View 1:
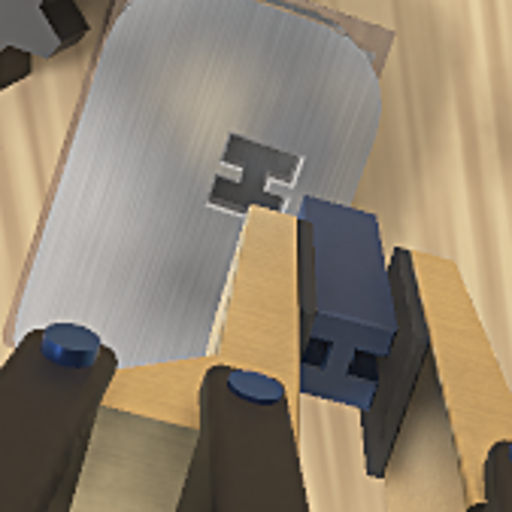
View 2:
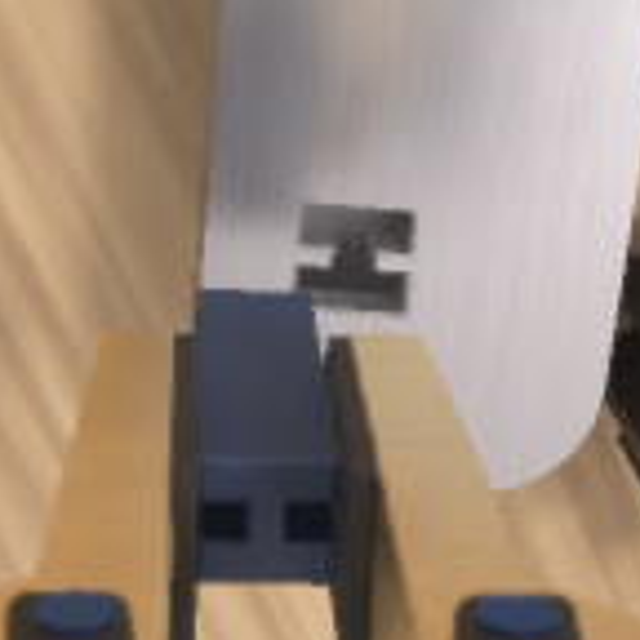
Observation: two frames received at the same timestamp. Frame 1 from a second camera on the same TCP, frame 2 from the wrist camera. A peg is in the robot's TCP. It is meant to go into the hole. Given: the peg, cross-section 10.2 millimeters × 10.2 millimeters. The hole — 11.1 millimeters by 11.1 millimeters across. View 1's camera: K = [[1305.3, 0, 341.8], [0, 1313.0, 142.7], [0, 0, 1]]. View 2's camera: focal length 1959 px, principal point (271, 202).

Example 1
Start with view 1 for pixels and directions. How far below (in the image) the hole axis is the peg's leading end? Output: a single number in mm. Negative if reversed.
3.2

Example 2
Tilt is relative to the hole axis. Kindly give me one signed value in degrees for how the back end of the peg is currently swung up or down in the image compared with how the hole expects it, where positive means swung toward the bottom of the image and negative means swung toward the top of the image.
+4.0°

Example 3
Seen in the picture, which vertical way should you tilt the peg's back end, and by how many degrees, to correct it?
Up, 4.0°

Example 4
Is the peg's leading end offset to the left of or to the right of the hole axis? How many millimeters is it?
9.5 mm right

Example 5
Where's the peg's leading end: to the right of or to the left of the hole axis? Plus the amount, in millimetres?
9.5 mm right

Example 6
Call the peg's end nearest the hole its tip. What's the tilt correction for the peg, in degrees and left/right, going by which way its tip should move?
3.4° left

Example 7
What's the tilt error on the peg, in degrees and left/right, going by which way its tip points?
3.4° right
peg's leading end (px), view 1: (329, 237)
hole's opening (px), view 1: (254, 180)
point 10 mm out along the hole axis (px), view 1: (256, 197)
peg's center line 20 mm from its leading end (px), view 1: (334, 296)
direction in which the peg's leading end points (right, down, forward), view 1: [-0.04, -0.29, 0.96]
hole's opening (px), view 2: (353, 261)
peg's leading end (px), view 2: (252, 342)
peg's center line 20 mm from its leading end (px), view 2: (259, 429)
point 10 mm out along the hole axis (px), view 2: (357, 302)
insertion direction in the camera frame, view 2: [0.00, -0.36, 0.93]
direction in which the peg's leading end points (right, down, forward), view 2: [-0.04, -0.29, 0.96]
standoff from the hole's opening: 20.0 mm
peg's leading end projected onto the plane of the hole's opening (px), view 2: (254, 256)
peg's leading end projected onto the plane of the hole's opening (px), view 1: (317, 199)

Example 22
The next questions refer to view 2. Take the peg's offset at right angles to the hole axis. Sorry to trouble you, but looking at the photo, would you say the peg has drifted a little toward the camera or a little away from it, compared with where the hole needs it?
toward

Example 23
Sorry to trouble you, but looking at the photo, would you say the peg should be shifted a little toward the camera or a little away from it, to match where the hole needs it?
away
